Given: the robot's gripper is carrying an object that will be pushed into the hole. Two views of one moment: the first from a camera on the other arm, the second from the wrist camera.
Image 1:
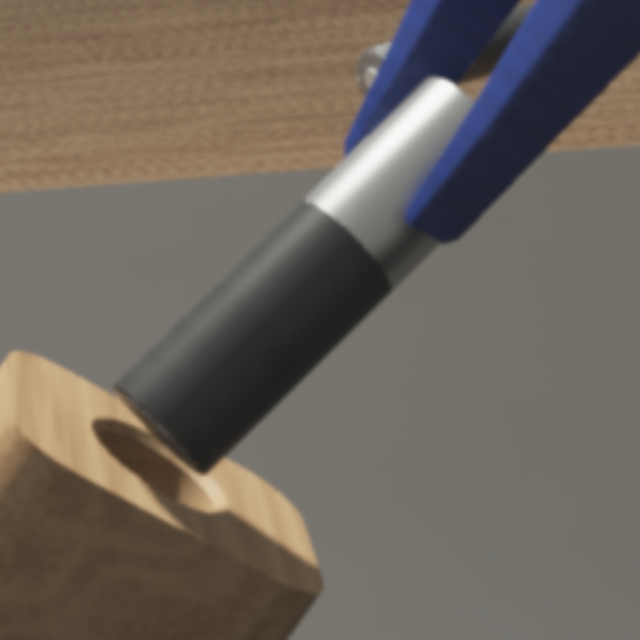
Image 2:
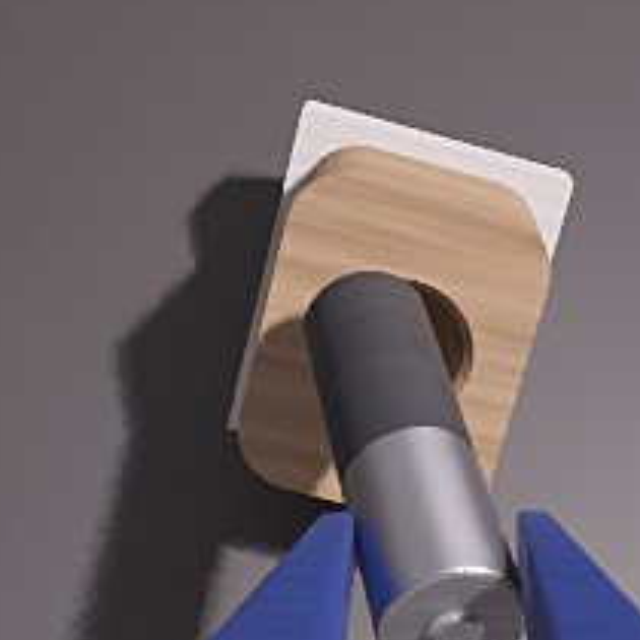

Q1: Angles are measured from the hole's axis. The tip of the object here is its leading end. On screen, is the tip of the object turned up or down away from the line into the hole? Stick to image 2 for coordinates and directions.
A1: up

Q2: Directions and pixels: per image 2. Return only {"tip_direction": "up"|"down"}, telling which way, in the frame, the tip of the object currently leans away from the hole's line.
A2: {"tip_direction": "up"}

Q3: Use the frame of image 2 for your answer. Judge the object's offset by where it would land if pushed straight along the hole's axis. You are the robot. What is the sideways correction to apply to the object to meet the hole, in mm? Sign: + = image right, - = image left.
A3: +3.8 mm

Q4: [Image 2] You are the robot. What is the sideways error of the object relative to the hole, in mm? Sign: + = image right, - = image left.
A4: -3.8 mm

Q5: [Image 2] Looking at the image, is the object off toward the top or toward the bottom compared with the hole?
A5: It's off toward the top of the image.

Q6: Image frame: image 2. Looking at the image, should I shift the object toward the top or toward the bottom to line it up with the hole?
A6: Shift it toward the bottom of the image.

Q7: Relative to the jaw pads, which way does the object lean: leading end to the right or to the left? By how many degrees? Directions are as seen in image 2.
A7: Left, 11°

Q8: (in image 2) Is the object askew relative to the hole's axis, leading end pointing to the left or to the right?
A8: Left

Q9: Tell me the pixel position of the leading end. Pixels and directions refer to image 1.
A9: [157, 432]

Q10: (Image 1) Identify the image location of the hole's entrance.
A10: [159, 464]

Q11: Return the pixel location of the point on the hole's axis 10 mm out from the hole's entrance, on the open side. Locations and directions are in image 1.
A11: [208, 392]

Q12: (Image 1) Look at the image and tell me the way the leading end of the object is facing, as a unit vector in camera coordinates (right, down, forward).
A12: [-0.69, 0.69, -0.21]

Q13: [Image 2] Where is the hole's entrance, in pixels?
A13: [399, 352]

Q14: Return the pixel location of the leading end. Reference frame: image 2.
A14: [364, 321]

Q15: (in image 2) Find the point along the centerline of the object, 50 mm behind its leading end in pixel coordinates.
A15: [454, 628]

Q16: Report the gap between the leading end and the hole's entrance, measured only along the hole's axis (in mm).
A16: 4.5 mm

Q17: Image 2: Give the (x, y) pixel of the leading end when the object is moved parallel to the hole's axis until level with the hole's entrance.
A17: [366, 312]

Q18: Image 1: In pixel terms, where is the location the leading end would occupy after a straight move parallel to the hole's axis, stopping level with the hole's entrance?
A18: [134, 465]

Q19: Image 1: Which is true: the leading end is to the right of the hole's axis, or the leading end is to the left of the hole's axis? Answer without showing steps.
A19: Left
